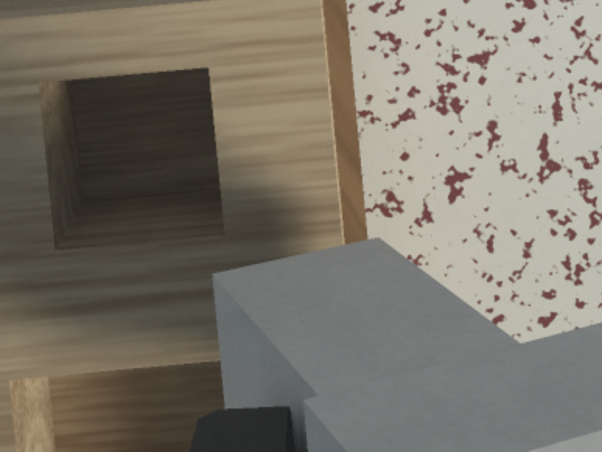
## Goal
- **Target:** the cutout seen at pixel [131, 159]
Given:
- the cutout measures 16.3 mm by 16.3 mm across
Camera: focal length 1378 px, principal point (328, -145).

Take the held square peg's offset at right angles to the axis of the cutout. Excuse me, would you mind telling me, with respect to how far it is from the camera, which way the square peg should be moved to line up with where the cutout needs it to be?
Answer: Nearer the camera
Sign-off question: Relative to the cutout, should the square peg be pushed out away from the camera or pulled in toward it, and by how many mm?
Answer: In toward the camera, 10.9 mm
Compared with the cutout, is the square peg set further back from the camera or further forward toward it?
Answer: Further back
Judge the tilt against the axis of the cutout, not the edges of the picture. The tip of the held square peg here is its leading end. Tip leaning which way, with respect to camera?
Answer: Away from the camera.
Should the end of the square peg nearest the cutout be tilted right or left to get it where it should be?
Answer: right
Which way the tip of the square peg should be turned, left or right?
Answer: It should be turned to the right.
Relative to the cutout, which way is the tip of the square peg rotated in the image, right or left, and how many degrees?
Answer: Left, 20 degrees
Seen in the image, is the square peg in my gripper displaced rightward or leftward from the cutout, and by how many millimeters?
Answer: Rightward, 19.3 mm
